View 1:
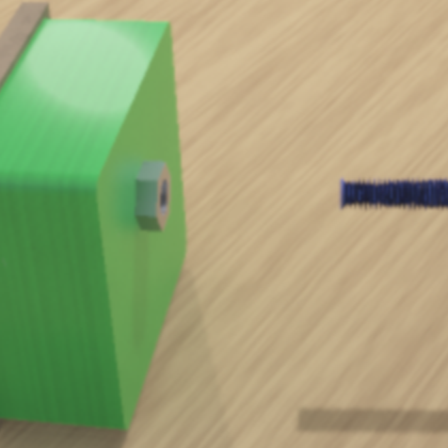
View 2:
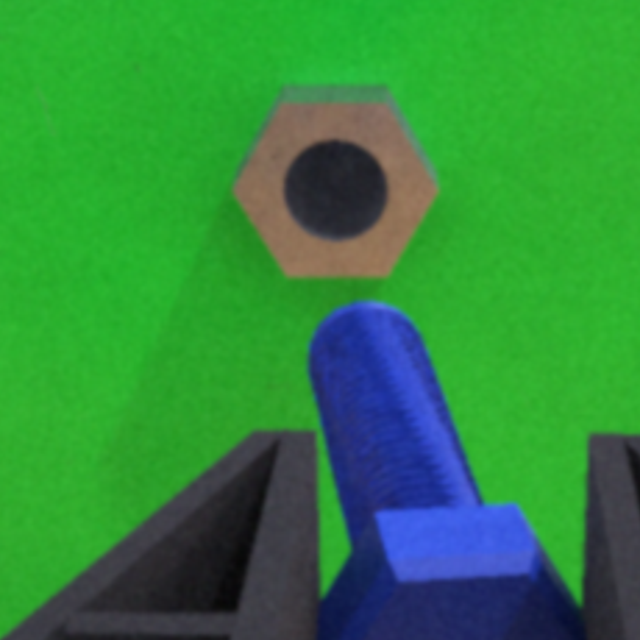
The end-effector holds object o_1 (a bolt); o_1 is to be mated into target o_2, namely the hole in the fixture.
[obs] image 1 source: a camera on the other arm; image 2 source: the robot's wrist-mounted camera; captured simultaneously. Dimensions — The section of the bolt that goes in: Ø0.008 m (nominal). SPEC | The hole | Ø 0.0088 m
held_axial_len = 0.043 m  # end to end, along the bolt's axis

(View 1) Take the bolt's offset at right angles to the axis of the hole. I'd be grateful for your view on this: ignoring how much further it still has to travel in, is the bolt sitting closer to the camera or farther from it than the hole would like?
farther
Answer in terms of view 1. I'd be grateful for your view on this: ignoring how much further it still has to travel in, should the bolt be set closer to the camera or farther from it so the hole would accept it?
closer
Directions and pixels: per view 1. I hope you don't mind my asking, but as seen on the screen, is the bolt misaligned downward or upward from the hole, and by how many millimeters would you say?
Upward, 2.9 mm
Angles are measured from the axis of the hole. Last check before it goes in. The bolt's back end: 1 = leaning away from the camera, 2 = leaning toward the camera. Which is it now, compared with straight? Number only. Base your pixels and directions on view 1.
1
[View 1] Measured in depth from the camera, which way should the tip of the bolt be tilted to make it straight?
Away from the camera
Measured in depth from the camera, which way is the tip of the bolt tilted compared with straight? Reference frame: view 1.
Toward the camera
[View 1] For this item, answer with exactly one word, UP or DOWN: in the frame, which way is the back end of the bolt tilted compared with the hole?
UP
